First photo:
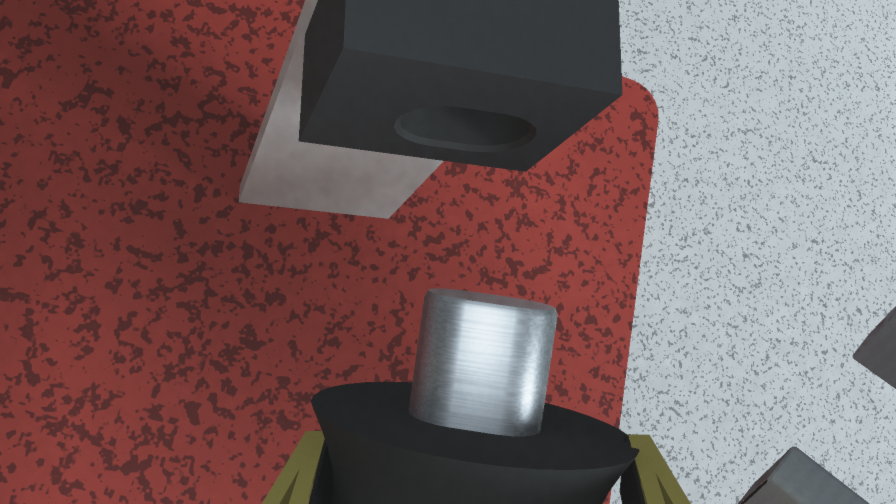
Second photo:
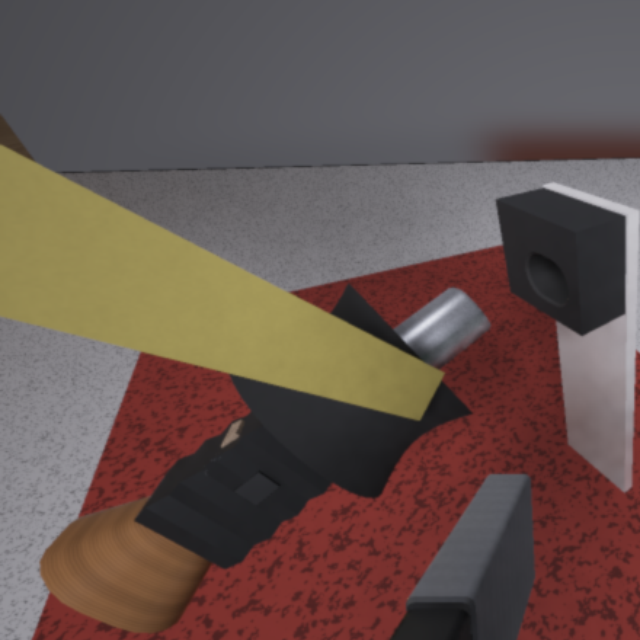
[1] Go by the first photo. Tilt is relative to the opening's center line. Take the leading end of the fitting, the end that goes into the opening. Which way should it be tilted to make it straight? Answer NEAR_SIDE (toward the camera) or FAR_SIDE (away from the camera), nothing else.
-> FAR_SIDE

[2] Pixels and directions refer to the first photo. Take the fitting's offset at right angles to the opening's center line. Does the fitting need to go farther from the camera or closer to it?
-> Farther from the camera, by 1.4 mm.

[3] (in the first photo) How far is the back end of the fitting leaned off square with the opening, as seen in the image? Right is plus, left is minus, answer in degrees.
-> -8°

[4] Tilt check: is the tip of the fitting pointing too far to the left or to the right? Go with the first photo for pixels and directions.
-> right

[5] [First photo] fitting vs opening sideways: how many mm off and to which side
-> 4.8 mm, right
